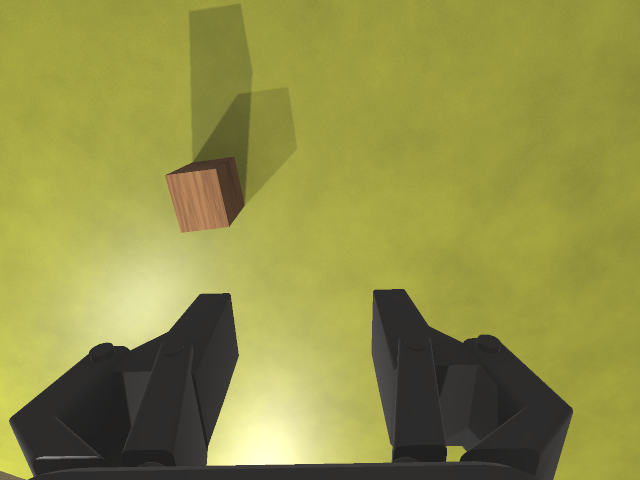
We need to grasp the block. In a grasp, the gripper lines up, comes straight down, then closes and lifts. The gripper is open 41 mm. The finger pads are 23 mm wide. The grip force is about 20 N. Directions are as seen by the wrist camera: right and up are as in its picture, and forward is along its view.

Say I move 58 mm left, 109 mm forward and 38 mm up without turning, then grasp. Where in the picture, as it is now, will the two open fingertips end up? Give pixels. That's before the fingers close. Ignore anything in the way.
(181, 219) and (249, 217)

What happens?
It's held firmly, and lifts cleanly.

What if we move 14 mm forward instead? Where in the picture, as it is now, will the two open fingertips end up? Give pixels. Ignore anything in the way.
(244, 317) and (366, 314)

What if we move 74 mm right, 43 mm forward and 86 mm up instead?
(437, 96) and (536, 93)
